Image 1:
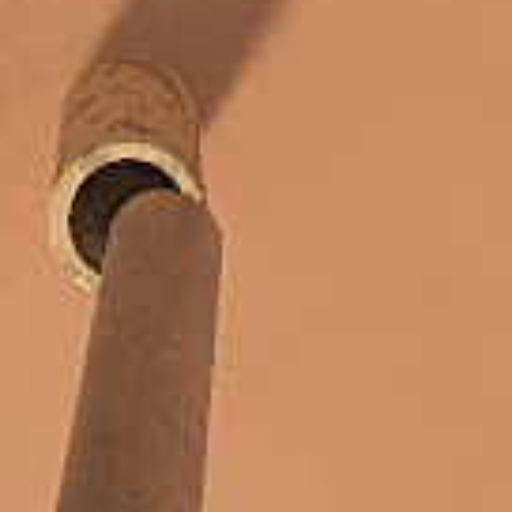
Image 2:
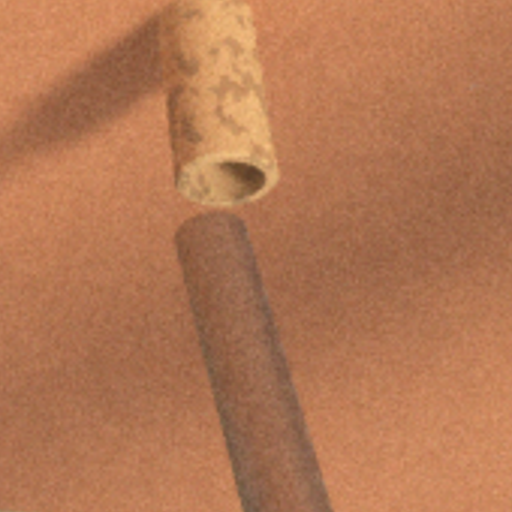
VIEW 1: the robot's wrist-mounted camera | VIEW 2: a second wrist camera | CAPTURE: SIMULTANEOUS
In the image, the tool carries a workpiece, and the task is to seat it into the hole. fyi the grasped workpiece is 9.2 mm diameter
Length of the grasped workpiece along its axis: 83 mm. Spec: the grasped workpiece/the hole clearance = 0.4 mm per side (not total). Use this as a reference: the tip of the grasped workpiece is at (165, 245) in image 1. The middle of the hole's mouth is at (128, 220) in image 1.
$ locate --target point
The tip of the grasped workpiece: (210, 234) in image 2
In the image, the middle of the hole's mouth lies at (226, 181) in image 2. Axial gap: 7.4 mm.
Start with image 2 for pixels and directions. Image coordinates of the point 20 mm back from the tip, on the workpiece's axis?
(250, 377)
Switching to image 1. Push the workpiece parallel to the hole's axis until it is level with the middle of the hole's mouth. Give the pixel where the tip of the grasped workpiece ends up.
(163, 214)
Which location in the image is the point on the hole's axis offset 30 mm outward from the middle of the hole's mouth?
(129, 370)
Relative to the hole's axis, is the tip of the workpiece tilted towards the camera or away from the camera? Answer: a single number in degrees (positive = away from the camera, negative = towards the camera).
-8
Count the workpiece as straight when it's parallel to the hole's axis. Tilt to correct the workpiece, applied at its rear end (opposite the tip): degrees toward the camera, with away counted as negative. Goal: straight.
8°
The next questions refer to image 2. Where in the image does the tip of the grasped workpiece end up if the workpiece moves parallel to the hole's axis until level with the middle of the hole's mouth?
(203, 182)
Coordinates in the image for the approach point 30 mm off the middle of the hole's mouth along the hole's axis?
(259, 411)
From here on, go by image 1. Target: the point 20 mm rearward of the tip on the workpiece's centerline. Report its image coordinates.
(145, 389)
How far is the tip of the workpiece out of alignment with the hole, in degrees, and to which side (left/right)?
5 degrees, right
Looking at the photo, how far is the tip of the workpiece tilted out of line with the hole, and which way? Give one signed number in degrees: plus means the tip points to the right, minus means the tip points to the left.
5°
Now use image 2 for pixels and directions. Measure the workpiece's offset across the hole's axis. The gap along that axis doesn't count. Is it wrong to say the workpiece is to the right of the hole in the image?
Yes
